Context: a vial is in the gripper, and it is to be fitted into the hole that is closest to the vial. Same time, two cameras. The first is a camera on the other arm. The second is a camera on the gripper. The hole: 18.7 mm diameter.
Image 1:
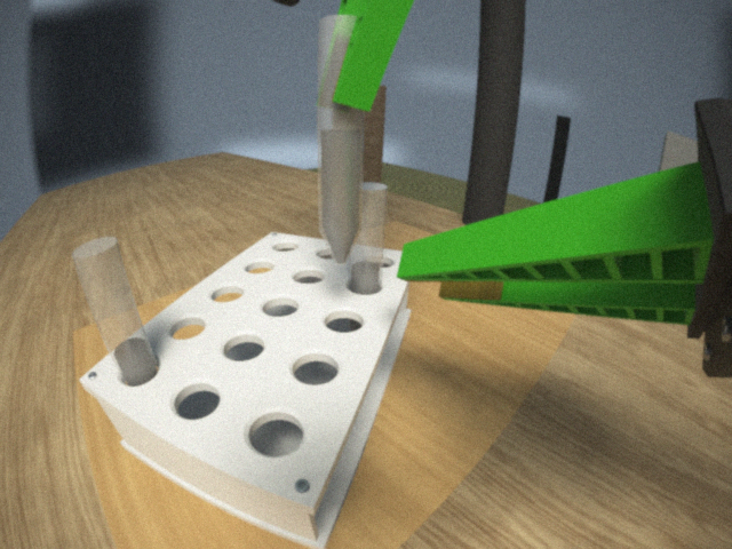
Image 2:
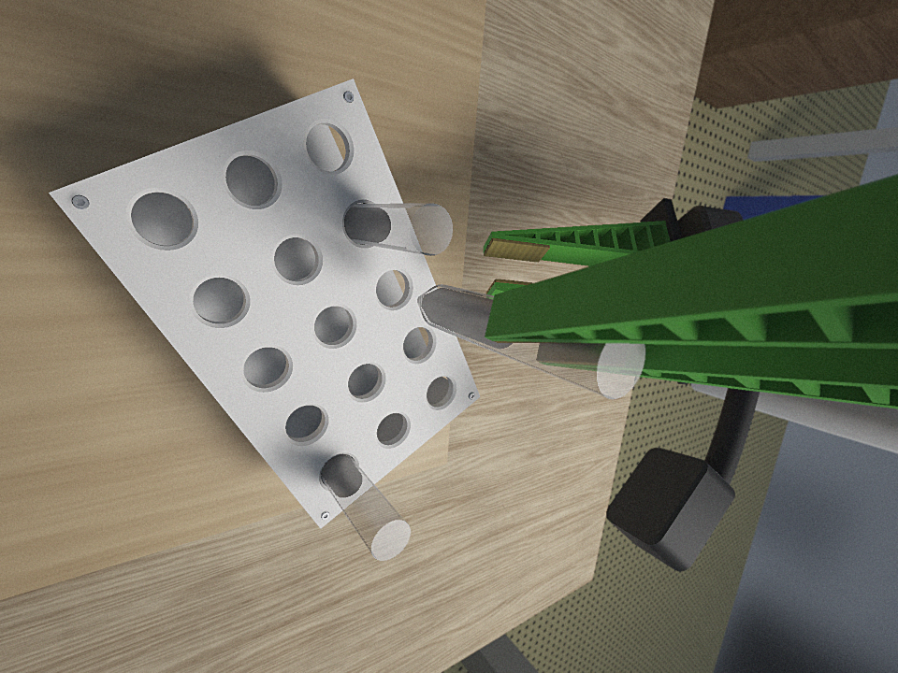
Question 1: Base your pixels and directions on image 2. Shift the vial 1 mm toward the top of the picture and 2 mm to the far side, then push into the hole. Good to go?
Not yet. Swing the vial's tail end 4 degrees to the far side, pivoting on its tip. Then make that move, and guide it straight in.
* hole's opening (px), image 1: (344, 318)
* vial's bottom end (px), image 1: (341, 263)
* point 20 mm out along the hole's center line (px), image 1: (344, 282)
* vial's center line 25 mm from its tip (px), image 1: (340, 207)
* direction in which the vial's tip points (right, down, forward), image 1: [-0.02, 0.91, 0.41]
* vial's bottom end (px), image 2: (421, 300)
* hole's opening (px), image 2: (394, 289)
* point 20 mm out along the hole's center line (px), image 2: (415, 296)
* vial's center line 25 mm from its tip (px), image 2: (452, 310)
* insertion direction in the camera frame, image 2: [-0.57, -0.24, 0.79]
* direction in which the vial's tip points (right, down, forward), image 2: [-0.52, -0.21, 0.83]
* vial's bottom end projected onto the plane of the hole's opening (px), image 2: (391, 290)
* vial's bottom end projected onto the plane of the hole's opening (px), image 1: (340, 317)

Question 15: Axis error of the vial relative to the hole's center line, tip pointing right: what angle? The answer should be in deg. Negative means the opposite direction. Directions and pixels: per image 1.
1
